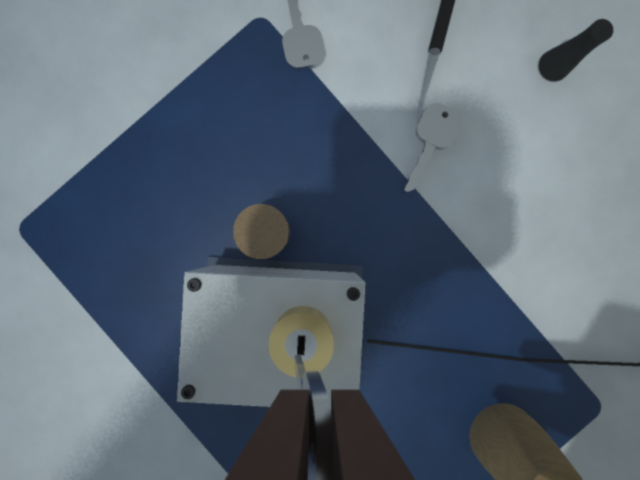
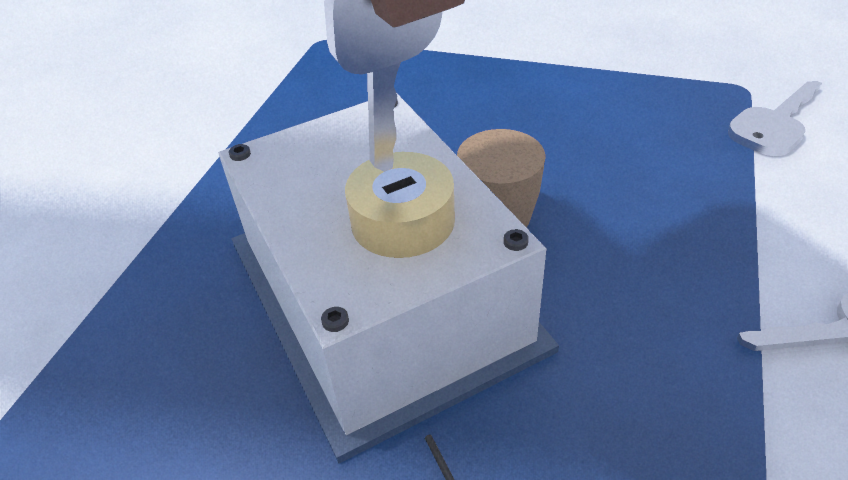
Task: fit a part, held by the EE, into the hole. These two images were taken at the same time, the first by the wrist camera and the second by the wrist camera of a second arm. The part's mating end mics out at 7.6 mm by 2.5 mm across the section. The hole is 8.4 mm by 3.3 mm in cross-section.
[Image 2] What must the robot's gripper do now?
Tilt the part's back end 5° left and 9° farther from the camera, pivoting on its tip. Twist it 3° clockwise, as seen from its back end. Move the part 2.8 mm right. Then guide it straight in.
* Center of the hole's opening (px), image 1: (301, 345)
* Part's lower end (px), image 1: (297, 357)
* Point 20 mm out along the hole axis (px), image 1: (297, 366)
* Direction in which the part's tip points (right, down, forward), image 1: [-0.18, 0.01, 0.98]
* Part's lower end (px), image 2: (385, 166)
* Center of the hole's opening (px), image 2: (399, 185)
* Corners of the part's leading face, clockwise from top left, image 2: (379, 165), (387, 161), (392, 168), (384, 171)
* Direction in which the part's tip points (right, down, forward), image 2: [-0.05, 0.59, 0.80]
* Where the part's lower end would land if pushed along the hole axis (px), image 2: (388, 186)
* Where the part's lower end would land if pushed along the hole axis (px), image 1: (298, 351)
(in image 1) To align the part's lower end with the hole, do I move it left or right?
Right
